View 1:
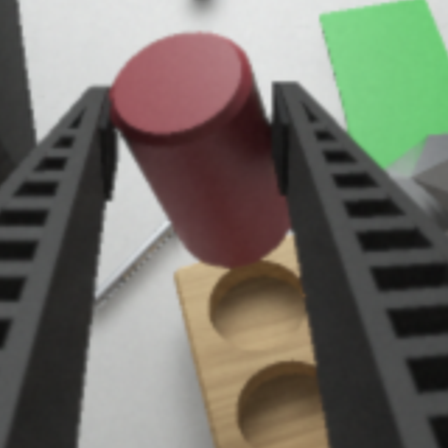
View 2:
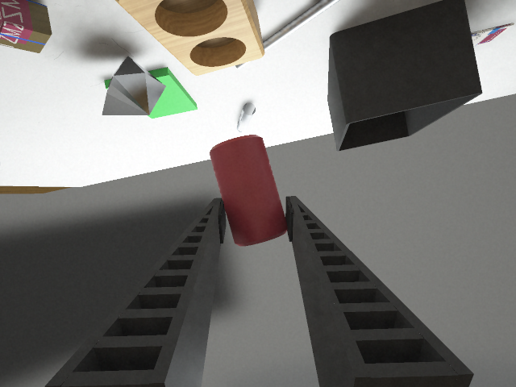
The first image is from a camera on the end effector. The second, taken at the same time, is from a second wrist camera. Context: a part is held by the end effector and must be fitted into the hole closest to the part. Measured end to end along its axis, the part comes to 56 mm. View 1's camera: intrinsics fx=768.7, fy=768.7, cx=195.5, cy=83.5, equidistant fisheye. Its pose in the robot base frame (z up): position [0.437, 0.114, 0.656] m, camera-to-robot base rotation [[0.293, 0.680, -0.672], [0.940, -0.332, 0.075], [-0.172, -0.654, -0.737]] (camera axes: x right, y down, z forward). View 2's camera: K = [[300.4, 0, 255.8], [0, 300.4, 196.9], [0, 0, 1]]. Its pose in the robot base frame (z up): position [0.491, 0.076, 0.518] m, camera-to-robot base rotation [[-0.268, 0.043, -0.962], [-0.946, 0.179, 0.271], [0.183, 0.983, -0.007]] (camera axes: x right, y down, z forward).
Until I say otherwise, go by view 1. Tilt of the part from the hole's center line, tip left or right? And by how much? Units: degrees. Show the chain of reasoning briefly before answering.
Tip at [236, 218]
50 mm back along its center line: [184, 98]
If it were straight, that would be at [205, 95]
The difference has a component of 21.3 px left
At about 4.74 px/mm, that's 21.3 / 4.74 = 4.5 mm
Its back end leans asin(4.5 / 50) = 5° that way, so its tip points right
Answer: Right, 5°
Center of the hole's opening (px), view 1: [257, 303]
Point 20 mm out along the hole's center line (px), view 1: [250, 275]
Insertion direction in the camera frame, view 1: [0.17, 0.65, 0.74]
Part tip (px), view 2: [235, 142]
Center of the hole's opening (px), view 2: [218, 53]
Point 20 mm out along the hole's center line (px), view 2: [224, 88]
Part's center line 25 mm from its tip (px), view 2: [247, 185]
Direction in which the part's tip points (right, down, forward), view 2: [-0.27, -0.96, 0.00]
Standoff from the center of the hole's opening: 50.9 mm
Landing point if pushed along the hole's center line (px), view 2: [218, 54]
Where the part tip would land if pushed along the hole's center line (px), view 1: [257, 300]
